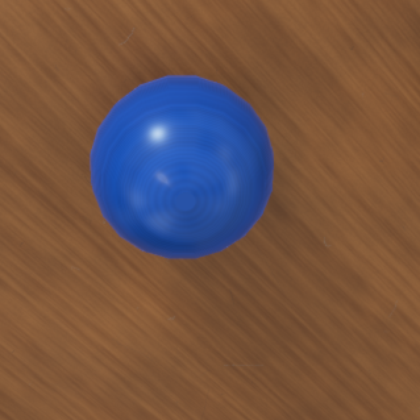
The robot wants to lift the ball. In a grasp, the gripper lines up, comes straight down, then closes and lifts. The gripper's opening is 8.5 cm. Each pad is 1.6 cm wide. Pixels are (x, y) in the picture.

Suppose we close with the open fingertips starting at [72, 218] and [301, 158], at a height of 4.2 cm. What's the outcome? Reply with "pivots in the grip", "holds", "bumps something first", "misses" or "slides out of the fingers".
holds
